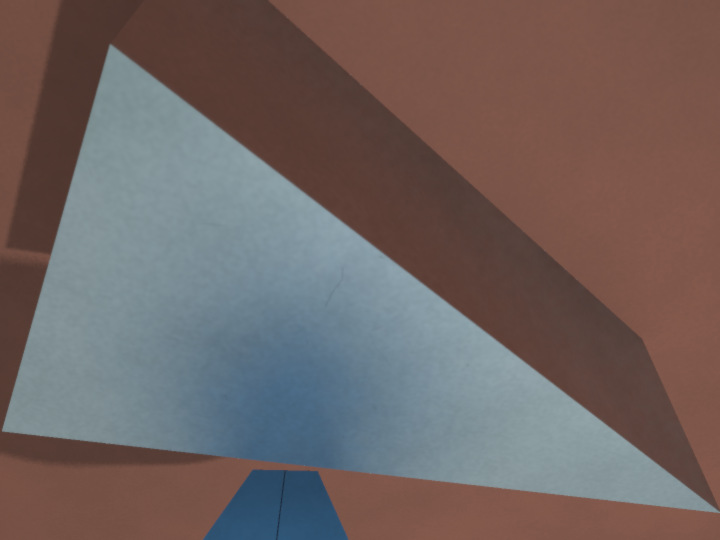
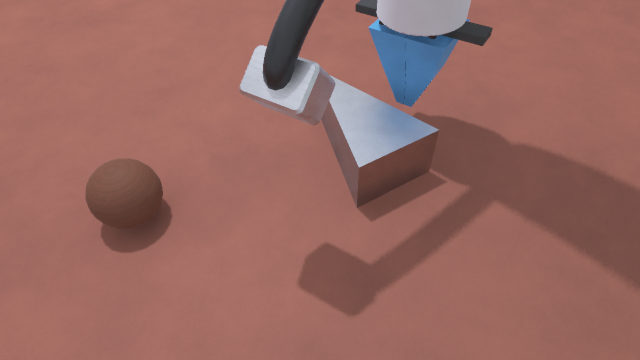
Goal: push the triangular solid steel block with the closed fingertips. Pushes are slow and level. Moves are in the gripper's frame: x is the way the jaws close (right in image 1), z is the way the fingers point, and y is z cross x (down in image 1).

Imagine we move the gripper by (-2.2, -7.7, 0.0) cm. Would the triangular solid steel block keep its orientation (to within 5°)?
No.

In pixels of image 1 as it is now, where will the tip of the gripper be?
(89, 133)

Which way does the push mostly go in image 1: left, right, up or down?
up

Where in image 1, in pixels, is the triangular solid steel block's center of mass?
(328, 280)

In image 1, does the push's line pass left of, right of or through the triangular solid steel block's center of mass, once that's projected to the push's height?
Left of it

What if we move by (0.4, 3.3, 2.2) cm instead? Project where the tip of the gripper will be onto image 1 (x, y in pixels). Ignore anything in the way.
(316, 482)
